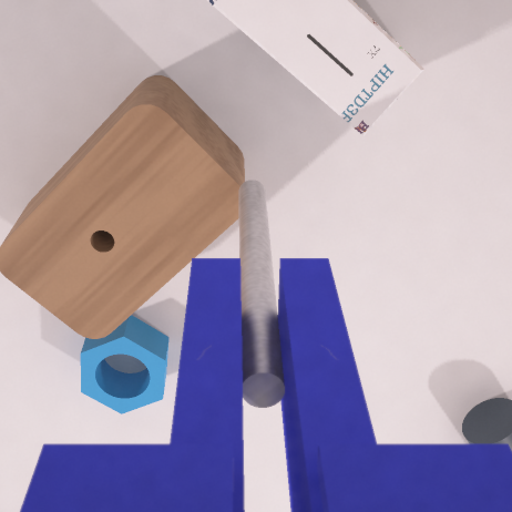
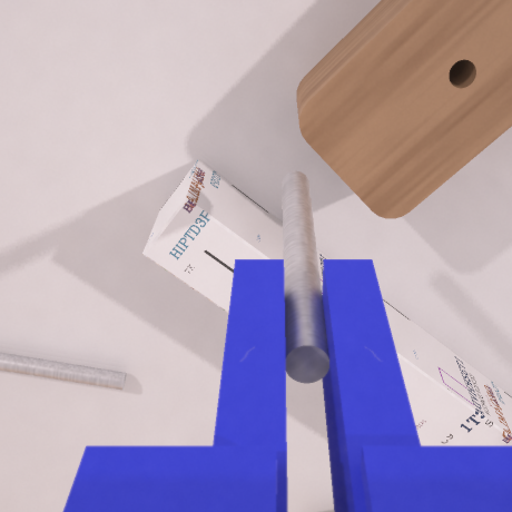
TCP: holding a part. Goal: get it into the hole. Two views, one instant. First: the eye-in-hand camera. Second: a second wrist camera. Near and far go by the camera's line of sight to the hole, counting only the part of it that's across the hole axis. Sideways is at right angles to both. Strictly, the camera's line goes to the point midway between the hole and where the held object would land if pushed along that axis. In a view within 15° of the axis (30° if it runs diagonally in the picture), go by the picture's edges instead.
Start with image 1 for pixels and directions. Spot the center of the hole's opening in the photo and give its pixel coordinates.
(102, 241)

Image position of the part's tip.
(252, 192)

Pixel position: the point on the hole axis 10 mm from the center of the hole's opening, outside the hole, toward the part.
(95, 259)

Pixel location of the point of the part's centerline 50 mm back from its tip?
(258, 310)

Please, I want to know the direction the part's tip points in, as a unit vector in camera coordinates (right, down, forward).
[0.00, -0.53, 0.85]

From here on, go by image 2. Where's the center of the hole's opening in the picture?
(462, 74)

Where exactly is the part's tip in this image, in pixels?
(295, 184)

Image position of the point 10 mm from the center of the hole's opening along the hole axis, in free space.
(473, 83)

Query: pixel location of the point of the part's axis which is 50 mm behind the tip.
(302, 290)

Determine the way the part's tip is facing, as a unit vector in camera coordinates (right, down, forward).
[0.00, -0.51, 0.86]

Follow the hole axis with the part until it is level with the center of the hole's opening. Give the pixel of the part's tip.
(294, 160)

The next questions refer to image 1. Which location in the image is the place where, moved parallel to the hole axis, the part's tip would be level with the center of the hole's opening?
(250, 166)
